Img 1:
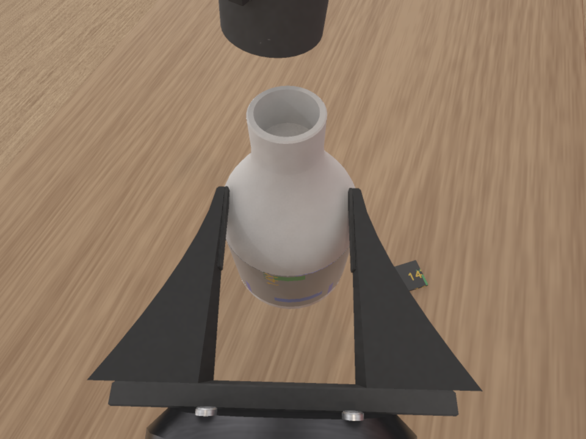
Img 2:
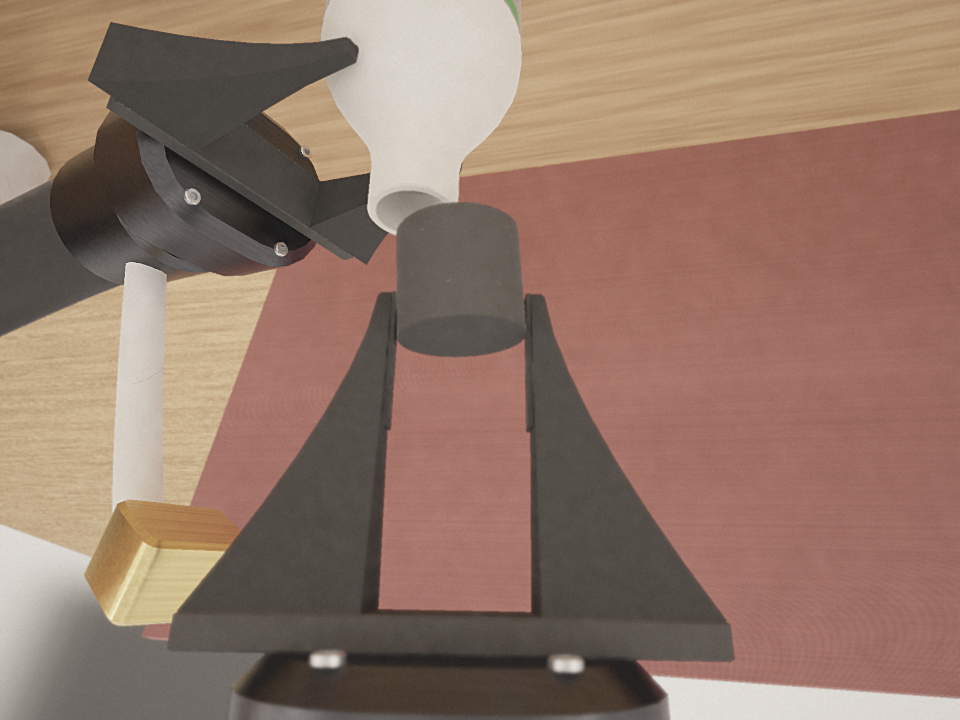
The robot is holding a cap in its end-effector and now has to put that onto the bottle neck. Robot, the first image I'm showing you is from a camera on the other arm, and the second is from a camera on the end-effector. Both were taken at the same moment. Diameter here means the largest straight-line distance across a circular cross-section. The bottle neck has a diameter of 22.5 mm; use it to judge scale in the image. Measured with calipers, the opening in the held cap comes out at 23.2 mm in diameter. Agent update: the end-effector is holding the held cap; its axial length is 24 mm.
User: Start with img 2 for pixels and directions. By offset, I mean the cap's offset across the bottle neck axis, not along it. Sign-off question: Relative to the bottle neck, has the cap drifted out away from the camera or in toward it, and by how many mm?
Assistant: In toward the camera, 13.2 mm
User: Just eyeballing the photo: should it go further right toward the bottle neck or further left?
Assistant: It should go further left.
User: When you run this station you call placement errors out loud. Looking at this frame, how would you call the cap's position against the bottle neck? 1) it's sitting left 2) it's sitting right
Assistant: 2
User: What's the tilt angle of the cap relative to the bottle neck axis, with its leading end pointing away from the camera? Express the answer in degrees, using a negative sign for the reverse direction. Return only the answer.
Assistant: -4
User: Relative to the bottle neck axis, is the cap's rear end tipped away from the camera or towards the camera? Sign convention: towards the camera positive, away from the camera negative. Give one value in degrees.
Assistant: -4
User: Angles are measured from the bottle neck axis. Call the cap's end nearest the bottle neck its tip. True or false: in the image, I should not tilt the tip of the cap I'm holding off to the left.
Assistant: True
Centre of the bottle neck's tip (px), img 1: (286, 112)
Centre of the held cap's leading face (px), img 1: (272, 26)
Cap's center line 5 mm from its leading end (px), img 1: (273, 7)
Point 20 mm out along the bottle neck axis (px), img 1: (284, 44)
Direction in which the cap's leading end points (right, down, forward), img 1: [-0.09, 0.49, 0.87]
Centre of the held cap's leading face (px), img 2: (457, 234)
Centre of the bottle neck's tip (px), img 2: (412, 214)
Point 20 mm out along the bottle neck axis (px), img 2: (408, 284)
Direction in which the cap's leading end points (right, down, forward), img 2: [-0.05, -0.96, 0.27]
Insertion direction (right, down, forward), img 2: [0.02, -0.94, 0.35]
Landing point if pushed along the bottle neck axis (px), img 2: (459, 182)
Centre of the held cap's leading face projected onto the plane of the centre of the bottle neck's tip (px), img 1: (275, 72)
